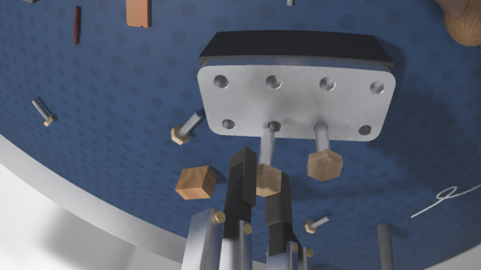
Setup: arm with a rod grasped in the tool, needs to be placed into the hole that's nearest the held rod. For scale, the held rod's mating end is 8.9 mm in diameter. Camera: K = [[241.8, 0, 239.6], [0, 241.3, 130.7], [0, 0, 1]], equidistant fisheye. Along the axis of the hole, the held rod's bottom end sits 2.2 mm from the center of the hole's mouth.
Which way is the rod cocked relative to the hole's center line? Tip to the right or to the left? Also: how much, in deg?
left, 1°

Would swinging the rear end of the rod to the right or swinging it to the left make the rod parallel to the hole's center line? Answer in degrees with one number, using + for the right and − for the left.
-1

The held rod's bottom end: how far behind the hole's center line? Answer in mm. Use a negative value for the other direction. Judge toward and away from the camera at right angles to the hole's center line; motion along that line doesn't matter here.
4

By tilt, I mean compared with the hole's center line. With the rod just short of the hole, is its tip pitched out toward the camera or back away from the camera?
Back away from the camera

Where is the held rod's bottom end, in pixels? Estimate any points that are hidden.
[268, 132]

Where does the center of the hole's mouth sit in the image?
[274, 126]

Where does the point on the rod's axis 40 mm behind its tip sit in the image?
[263, 178]

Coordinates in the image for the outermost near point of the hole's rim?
[274, 121]

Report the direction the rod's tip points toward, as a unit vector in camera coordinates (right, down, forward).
[0.15, -0.64, 0.75]

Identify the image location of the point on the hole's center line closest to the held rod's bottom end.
[274, 128]

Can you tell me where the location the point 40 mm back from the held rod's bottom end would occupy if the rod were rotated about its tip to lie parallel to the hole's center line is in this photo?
[261, 180]

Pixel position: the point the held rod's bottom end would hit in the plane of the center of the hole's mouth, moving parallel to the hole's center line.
[268, 130]
